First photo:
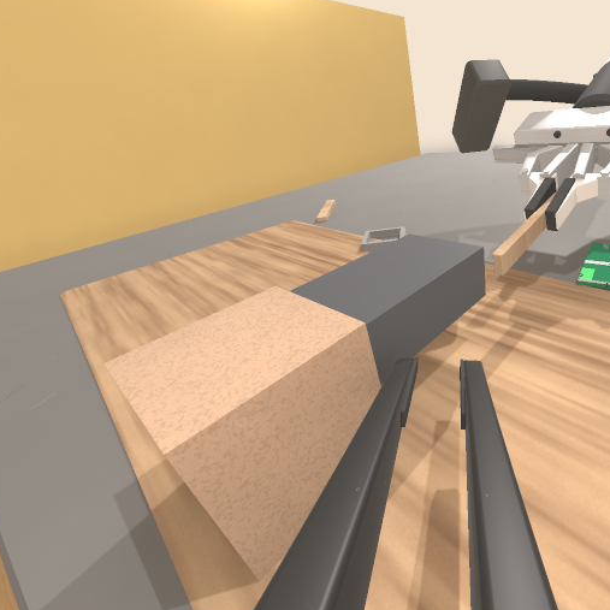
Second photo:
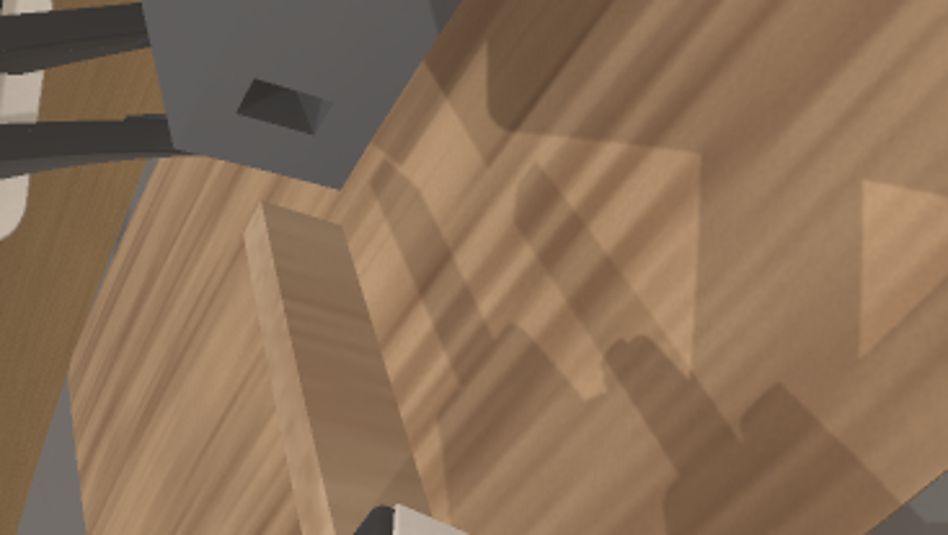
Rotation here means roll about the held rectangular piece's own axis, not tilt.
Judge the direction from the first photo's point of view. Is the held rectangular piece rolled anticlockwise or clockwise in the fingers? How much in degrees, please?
0 degrees
